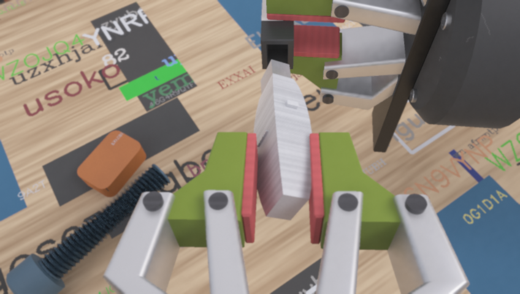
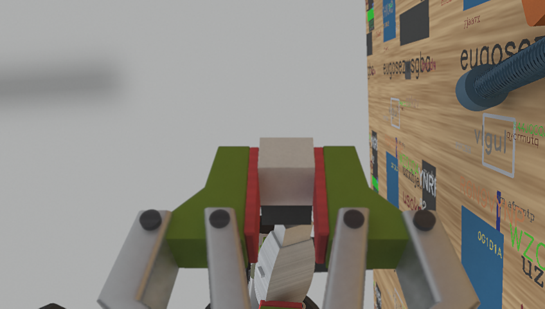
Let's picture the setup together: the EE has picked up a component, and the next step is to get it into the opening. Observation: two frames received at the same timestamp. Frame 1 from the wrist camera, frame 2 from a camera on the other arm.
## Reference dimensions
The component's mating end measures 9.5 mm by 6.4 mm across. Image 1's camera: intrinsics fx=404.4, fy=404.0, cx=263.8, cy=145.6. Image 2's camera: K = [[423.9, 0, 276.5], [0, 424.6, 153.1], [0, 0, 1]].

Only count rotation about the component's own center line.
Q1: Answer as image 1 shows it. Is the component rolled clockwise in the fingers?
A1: Yes

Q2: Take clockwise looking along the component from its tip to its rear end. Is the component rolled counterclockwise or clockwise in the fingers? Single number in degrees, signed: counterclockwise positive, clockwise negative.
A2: 24

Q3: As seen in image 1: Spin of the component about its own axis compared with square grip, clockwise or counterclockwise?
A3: Clockwise

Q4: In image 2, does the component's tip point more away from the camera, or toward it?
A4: Toward

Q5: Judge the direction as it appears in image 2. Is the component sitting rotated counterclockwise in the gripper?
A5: Yes
